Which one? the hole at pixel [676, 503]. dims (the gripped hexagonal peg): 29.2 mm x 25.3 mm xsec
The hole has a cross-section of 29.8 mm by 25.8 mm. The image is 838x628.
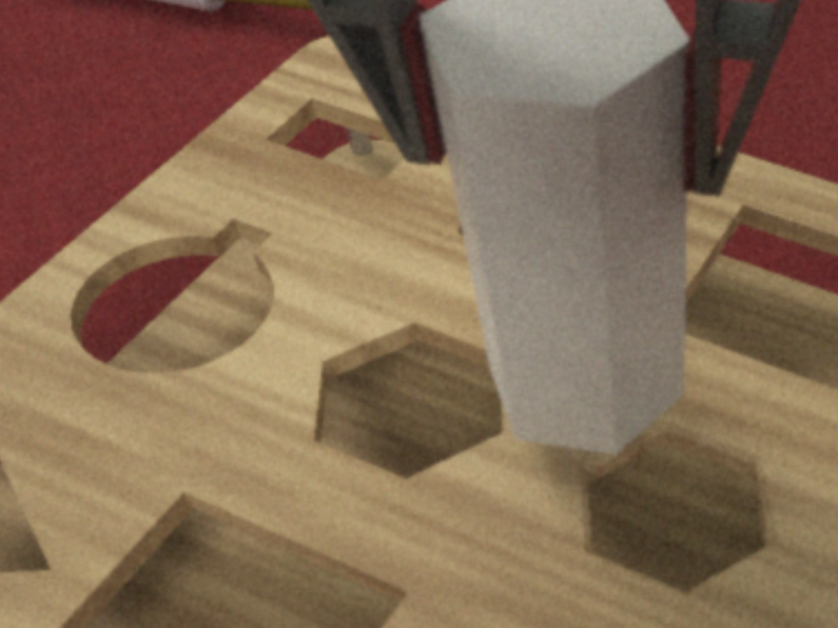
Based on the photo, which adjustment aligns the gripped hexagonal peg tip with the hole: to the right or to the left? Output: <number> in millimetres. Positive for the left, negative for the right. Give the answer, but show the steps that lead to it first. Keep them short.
Bottom at [585, 381], hole at [676, 503]
Gap along the axis ≈ 9.6 mm
Pushed straight in, it lands at [586, 424]
Its miss has a component of 93.4 px to the left
Scale that way ≈ 6.63 px/mm
Offset = 93.4 / 6.63 = 14.1 mm
Answer: -14.1

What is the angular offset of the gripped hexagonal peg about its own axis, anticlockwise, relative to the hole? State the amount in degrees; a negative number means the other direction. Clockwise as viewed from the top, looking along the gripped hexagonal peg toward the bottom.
14

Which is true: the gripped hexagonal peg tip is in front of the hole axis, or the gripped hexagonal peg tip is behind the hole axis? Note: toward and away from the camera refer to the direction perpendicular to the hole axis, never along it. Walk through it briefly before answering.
Bottom at [585, 381], hole at [676, 503]
Gap along the axis ≈ 9.6 mm
Pushed straight in, it lands at [586, 424]
Its miss has a component of 74.2 px away from the viewer
Scale that way ≈ 5.17 px/mm
Offset = 74.2 / 5.17 = 14.4 mm
Answer: Behind

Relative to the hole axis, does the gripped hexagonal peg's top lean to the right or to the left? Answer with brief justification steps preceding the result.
Bottom at [585, 381]
50 mm back along its center line: [554, 51]
If it were straight, that would be at [582, 51]
The difference has a component of 27.7 px to the left
At about 9.4 px/mm, that's 27.7 / 9.4 = 2.9 mm
Its top leans asin(2.9 / 50) = 3° that way, so its bottom points to the right
Answer: Left

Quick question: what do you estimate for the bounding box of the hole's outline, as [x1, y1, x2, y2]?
[587, 430, 768, 583]

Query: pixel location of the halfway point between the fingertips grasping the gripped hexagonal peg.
[564, 167]
